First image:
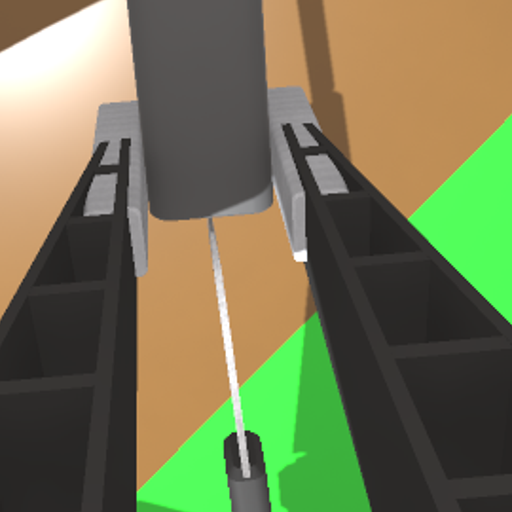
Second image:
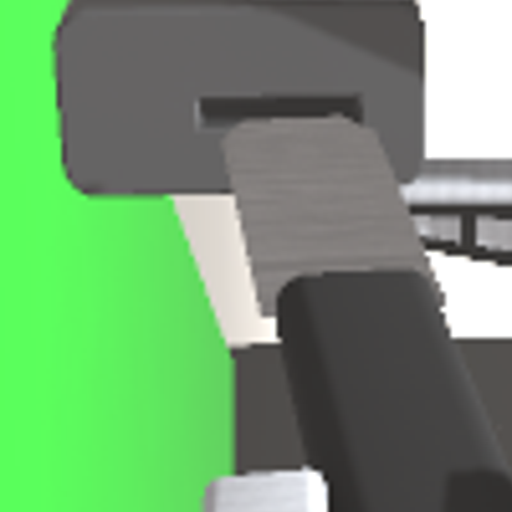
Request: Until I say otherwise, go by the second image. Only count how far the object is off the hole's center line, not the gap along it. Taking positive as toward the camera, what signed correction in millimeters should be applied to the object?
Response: -1.8 mm
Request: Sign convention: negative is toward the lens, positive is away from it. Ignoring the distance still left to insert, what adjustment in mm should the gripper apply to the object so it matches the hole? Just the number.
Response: 1.8
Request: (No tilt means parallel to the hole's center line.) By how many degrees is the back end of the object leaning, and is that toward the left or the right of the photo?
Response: 6°, toward the right.
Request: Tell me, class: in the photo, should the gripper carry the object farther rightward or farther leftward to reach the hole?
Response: It should carry it farther leftward.
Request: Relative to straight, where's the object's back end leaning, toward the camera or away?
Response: It's leaning away from the camera.
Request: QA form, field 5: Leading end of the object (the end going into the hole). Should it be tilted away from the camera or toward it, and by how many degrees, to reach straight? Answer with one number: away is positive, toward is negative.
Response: 3°
